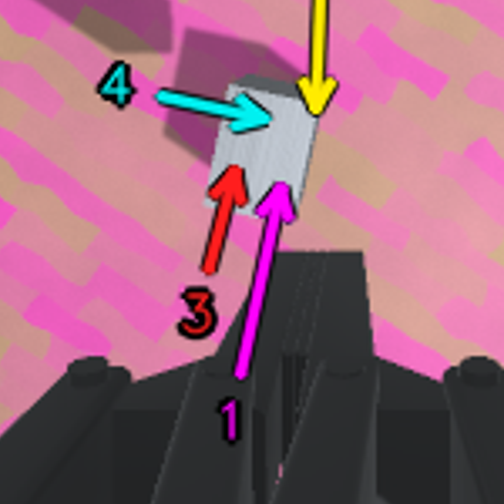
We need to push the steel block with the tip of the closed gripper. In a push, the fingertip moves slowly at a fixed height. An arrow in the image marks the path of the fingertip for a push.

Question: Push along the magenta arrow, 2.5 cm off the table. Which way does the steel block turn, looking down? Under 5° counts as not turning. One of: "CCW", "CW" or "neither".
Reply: CCW
